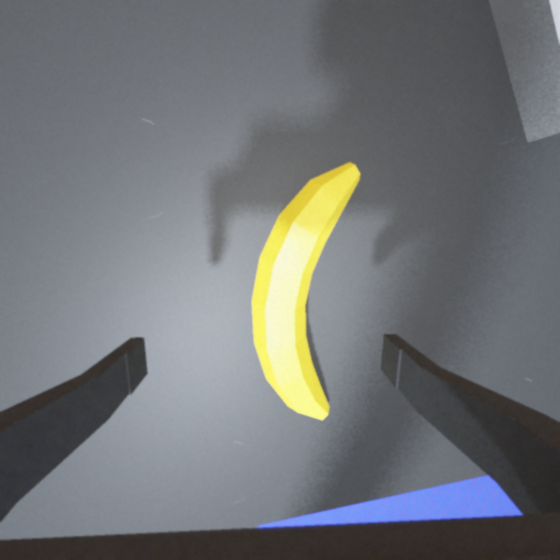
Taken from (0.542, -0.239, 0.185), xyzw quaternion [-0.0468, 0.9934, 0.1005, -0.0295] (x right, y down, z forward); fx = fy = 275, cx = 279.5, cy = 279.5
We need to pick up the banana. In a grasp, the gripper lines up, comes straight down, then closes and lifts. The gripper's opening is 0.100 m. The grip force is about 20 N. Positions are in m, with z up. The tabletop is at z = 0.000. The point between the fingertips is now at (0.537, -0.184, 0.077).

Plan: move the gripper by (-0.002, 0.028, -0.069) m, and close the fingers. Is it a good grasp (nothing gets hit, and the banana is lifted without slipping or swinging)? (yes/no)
yes
